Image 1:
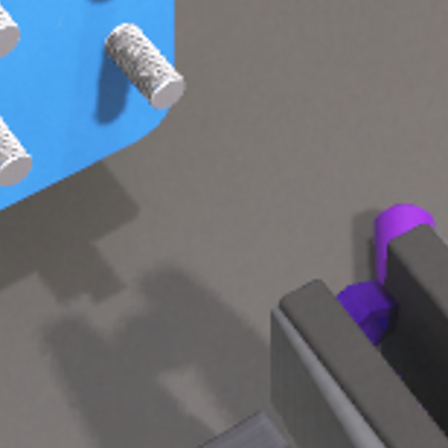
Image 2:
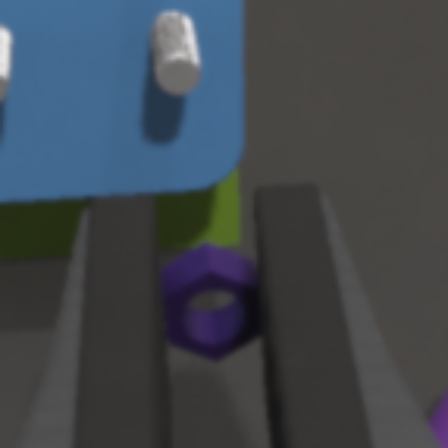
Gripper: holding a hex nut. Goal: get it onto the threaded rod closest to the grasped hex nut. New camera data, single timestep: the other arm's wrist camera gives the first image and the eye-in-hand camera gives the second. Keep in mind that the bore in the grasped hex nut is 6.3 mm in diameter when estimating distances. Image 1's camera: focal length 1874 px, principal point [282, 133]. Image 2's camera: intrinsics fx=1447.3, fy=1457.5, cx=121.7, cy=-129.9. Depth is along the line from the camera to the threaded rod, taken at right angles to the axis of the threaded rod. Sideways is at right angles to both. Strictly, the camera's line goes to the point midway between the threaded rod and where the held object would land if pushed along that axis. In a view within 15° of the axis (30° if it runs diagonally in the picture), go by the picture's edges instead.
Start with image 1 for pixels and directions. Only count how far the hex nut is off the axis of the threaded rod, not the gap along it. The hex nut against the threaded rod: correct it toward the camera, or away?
toward the camera
